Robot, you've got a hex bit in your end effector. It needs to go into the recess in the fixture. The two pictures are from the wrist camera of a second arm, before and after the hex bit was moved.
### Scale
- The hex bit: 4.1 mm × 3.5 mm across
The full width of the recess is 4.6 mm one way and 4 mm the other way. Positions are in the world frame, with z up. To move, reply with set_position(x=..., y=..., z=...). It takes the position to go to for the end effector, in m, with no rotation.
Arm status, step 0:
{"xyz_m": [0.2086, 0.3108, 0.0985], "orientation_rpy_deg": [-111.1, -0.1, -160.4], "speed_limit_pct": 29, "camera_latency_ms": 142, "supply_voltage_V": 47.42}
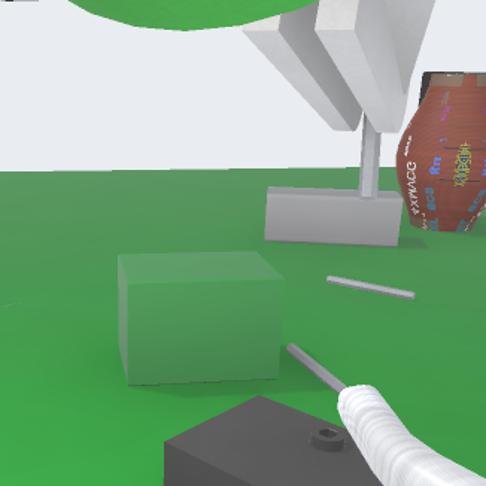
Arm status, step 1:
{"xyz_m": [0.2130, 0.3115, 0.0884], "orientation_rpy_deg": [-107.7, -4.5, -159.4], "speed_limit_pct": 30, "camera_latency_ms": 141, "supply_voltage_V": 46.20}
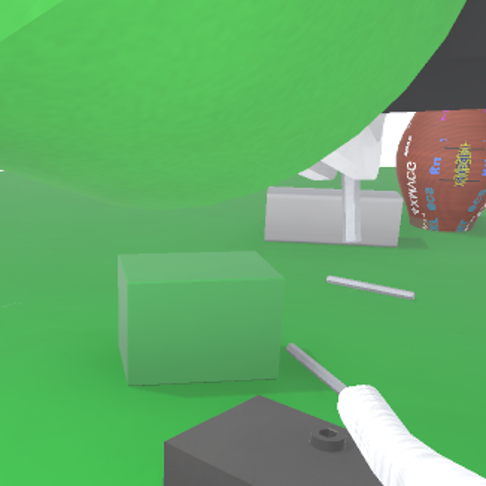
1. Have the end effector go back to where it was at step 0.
set_position(x=0.2086, y=0.3108, z=0.0985)

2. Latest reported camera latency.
141 ms
